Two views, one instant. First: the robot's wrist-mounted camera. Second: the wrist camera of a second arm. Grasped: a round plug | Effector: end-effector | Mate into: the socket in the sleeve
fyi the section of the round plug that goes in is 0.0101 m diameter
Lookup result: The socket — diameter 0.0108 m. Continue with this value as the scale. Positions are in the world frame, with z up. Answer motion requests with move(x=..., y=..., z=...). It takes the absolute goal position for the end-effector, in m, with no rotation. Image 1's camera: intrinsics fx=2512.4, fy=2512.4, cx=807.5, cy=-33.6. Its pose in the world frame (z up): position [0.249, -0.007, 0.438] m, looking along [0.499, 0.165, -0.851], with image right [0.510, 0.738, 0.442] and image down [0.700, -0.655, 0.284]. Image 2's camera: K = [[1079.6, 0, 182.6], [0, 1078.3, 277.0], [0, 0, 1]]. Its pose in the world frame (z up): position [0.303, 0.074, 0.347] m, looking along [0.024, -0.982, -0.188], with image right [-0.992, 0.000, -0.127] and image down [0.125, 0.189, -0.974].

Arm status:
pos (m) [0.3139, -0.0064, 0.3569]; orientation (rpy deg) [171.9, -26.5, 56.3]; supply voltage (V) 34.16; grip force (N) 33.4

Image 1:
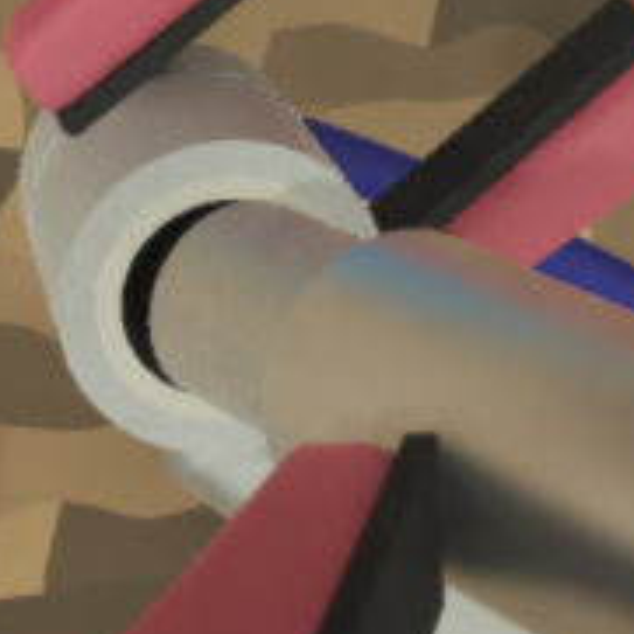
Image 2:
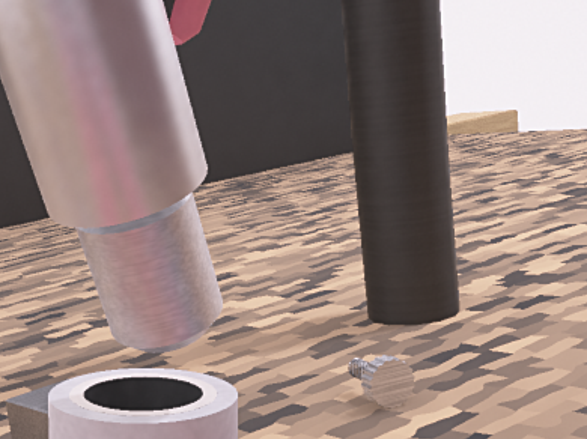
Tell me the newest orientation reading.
[171.9, -26.5, 56.3]
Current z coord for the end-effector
0.3569
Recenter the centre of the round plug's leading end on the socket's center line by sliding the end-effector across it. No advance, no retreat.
move(x=0.3164, y=-0.0072, z=0.3572)
